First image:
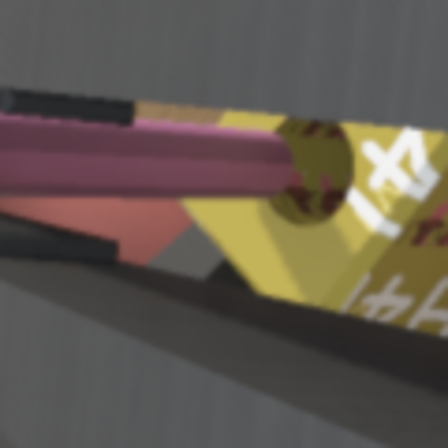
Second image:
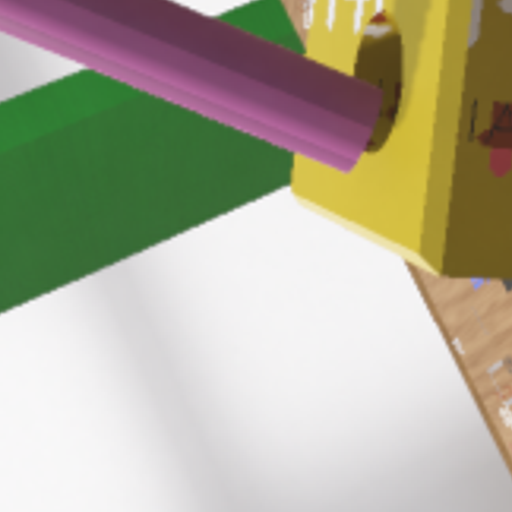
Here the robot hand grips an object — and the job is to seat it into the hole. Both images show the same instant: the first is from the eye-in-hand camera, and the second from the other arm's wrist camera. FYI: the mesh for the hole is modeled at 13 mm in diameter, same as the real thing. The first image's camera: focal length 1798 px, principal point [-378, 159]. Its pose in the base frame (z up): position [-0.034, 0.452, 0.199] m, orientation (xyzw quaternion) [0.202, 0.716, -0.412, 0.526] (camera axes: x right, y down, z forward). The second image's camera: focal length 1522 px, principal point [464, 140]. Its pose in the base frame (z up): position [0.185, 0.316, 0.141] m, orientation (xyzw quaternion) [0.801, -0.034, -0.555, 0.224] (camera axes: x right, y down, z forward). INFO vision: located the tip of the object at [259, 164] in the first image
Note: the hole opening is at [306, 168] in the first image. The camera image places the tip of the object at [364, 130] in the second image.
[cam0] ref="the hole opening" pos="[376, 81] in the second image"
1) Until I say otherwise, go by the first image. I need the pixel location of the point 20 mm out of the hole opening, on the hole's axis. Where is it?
[176, 158]
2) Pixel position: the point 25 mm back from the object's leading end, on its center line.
[163, 160]
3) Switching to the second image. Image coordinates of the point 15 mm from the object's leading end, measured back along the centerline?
[204, 64]
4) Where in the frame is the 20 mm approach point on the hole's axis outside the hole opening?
[156, 59]
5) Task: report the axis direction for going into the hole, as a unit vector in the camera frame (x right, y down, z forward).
[0.91, 0.08, 0.40]
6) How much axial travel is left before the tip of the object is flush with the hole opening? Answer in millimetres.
2 mm
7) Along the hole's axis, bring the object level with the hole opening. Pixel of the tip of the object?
[382, 132]
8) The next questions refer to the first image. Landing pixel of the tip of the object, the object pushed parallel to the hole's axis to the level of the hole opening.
[269, 165]
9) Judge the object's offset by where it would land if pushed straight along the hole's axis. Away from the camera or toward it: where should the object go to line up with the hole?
Toward it
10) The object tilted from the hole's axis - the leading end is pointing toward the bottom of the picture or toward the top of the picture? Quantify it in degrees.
1 degree up
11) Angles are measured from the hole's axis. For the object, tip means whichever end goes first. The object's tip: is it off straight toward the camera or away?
Away, by 20°.
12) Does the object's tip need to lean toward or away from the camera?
It needs to lean toward the camera.
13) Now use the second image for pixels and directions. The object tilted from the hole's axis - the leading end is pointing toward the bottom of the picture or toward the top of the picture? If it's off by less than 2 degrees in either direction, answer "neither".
Down
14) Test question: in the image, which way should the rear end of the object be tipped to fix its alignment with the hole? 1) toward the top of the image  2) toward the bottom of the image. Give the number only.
2
